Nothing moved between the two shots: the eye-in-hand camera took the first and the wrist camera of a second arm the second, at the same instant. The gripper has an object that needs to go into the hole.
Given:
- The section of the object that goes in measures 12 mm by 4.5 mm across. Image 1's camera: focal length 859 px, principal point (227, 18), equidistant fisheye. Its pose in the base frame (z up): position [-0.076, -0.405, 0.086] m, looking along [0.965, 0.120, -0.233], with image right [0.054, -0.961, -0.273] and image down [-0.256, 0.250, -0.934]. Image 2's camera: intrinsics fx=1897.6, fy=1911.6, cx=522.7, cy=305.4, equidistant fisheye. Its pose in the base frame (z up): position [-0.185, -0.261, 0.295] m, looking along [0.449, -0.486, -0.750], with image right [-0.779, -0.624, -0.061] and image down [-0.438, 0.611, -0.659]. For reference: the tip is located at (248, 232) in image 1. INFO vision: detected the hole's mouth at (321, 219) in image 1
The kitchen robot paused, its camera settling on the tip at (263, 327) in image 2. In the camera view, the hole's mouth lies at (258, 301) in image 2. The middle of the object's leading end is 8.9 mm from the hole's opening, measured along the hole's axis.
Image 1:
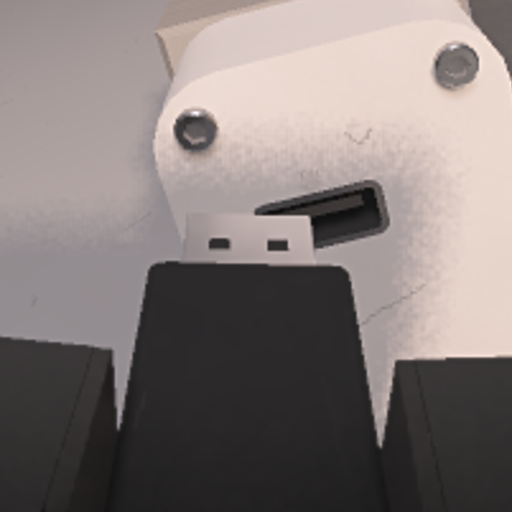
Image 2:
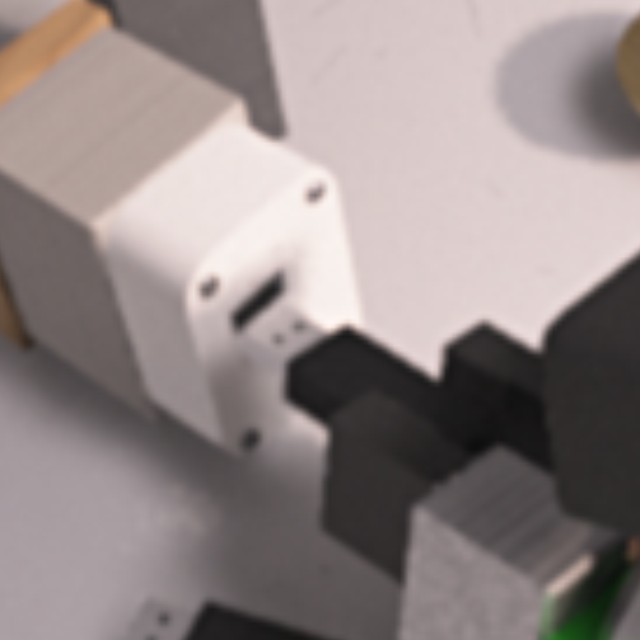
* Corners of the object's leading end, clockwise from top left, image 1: (187, 211), (310, 214), (307, 252), (187, 249)
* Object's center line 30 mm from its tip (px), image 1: (246, 455)
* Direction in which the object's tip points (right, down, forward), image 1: [0.02, -0.30, 0.95]
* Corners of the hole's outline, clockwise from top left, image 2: (231, 314), (280, 270), (284, 290), (236, 333)
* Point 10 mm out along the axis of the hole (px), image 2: (297, 326)
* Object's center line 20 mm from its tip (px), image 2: (348, 382)
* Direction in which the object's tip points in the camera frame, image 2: [-0.79, -0.46, 0.40]
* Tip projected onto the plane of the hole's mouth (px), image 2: (228, 305)
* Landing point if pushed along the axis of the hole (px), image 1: (250, 192)
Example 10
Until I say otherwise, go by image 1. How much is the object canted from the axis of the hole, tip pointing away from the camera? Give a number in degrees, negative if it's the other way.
-3
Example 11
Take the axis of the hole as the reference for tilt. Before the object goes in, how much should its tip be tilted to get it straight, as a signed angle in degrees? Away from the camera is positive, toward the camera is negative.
+3°
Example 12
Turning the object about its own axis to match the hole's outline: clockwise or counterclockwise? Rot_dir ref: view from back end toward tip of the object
Counterclockwise
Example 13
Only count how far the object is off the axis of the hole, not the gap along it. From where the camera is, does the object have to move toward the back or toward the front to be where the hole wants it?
back
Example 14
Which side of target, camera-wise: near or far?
Near.
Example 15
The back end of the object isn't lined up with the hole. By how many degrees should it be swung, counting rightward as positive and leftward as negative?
-2°
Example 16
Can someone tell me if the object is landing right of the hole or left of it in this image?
It's landing left of it.
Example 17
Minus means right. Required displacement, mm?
-8 mm
